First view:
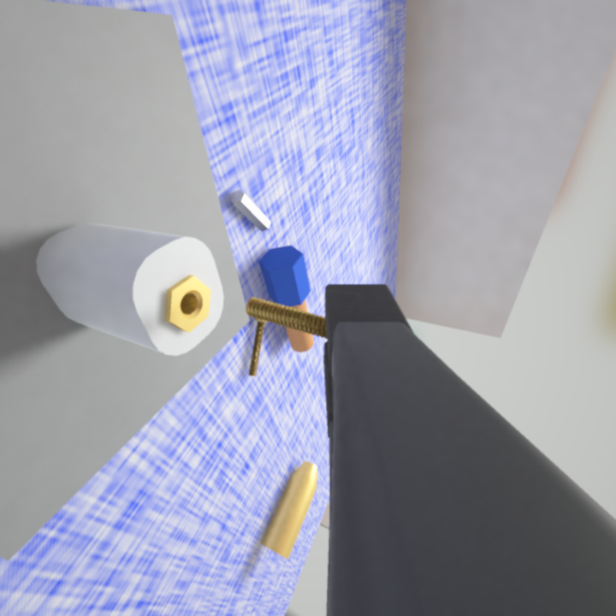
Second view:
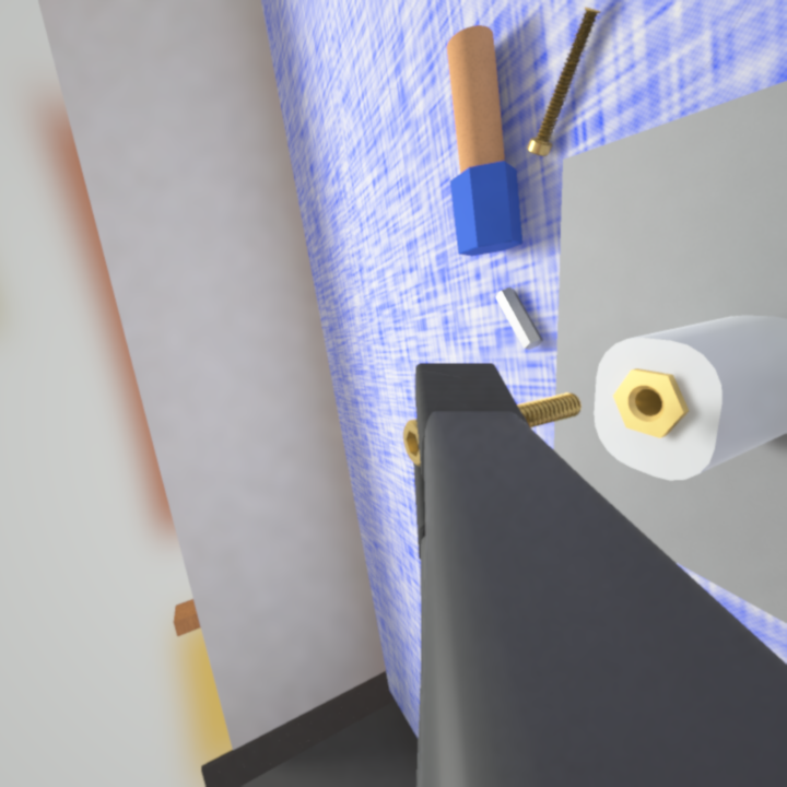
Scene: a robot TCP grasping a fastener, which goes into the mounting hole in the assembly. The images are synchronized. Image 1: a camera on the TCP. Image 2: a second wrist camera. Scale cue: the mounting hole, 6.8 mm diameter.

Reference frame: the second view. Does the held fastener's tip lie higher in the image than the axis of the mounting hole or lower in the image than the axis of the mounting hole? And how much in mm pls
4.9 mm higher
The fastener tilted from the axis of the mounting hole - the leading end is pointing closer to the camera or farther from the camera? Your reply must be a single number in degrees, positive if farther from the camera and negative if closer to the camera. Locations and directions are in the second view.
2
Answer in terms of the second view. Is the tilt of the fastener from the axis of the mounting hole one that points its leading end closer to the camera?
No
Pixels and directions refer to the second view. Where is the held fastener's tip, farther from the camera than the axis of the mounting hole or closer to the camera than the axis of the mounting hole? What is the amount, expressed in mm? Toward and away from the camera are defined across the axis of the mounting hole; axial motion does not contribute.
5.7 mm farther
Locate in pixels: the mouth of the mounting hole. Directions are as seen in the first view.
(191, 304)
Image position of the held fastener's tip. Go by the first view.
(251, 306)
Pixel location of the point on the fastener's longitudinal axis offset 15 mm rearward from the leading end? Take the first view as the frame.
(294, 318)
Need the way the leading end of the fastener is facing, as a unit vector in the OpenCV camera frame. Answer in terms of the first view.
[-0.89, -0.24, 0.39]
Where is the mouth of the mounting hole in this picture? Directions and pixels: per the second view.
(645, 403)
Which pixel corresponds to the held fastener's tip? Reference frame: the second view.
(571, 404)
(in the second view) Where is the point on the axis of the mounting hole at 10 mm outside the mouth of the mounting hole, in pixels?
(617, 412)
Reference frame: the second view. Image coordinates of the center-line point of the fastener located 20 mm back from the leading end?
(506, 420)
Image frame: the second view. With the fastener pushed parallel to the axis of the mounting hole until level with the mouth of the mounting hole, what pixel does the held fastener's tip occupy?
(618, 391)
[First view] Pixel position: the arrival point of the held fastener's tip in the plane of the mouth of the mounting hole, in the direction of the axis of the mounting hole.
(209, 296)
